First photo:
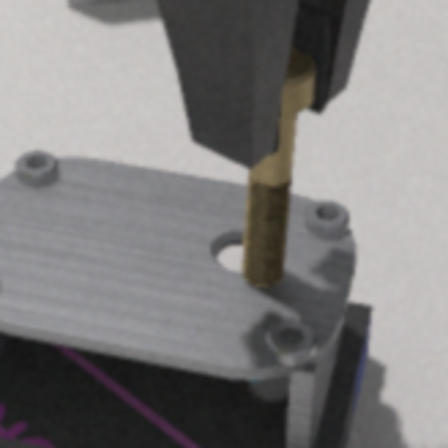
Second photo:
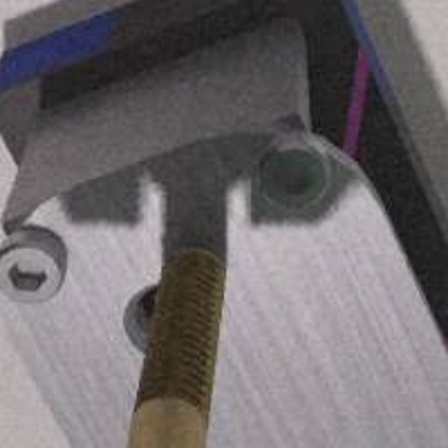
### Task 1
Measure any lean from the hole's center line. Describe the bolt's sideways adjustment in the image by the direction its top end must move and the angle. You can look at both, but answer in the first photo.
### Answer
Left, 2°
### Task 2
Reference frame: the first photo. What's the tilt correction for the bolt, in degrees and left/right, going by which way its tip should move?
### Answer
2° right
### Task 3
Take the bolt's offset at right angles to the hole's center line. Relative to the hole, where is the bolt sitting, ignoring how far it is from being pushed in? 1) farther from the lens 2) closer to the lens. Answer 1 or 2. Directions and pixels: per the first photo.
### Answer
2
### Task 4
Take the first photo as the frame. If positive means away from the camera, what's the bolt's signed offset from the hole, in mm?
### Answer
-4.9 mm
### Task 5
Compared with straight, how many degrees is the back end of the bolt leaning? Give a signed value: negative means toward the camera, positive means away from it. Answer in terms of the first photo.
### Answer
+2°
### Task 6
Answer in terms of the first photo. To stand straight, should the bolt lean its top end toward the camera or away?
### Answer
toward
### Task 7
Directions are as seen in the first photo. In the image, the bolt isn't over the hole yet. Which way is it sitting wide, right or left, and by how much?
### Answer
Right, 3.2 mm
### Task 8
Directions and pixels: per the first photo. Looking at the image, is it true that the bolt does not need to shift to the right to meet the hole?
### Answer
Yes
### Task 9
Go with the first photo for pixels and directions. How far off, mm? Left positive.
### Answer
-3.2 mm
